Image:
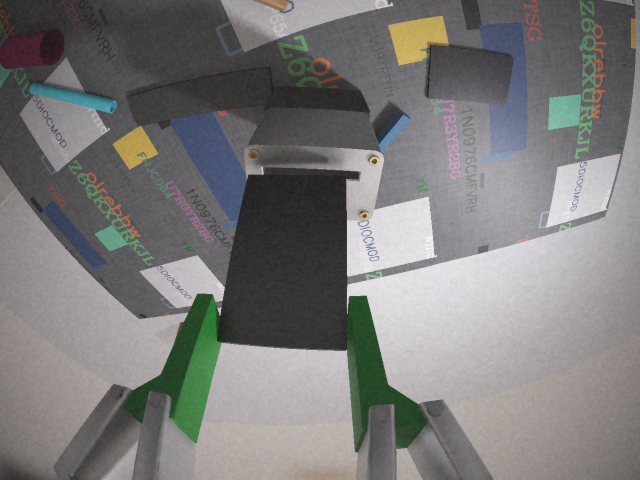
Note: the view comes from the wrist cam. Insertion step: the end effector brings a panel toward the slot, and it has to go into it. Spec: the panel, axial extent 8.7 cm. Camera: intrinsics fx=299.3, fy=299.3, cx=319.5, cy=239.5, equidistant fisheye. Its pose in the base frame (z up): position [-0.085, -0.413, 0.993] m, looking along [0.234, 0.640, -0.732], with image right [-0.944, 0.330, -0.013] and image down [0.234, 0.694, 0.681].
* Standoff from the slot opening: 0.75 cm
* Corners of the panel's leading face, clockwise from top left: (248, 174), (346, 175), (345, 180), (249, 178)
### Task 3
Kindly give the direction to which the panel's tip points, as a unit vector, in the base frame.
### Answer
[-0.12, -0.27, -0.95]
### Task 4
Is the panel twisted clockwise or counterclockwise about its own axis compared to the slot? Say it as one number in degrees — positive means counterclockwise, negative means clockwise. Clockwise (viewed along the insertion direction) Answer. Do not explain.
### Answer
3
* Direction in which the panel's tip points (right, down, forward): [0.04, -0.87, 0.50]
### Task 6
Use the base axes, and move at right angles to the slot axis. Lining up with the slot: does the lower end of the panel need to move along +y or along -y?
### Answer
+y
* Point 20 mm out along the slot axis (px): (309, 193)
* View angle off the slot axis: 30°
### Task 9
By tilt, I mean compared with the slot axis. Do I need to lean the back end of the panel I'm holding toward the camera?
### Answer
Yes.
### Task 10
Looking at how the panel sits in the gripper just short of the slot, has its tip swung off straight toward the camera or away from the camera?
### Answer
Its tip has swung 17° toward the camera.
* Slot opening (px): (311, 173)
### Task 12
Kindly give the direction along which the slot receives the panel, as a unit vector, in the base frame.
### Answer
[0.00, 0.00, -1.00]
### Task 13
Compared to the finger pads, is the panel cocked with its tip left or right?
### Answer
Right
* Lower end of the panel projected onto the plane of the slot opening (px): (297, 169)
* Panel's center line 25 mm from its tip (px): (292, 215)
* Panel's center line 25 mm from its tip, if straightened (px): (292, 204)
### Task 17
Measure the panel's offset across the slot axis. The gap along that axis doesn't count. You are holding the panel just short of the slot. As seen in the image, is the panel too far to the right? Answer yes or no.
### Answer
No
